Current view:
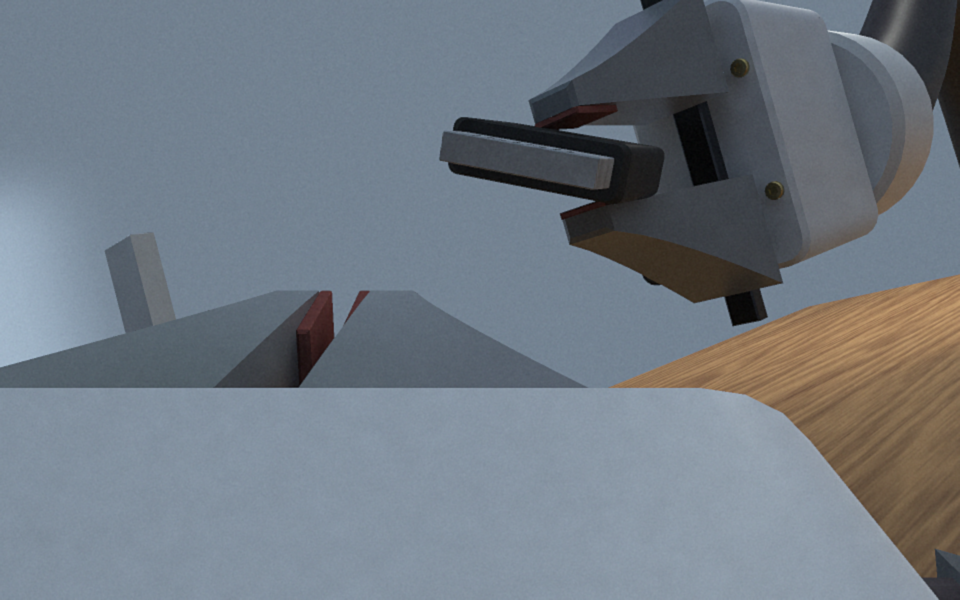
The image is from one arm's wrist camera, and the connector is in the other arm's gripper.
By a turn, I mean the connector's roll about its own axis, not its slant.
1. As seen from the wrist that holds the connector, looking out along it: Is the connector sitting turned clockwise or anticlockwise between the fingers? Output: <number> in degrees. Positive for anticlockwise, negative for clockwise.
28
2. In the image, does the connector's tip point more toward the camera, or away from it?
Toward
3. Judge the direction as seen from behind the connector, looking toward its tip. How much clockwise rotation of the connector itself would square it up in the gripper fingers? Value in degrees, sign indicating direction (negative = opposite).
28
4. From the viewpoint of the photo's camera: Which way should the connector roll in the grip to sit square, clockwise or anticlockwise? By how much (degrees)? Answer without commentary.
Anticlockwise, 28 degrees
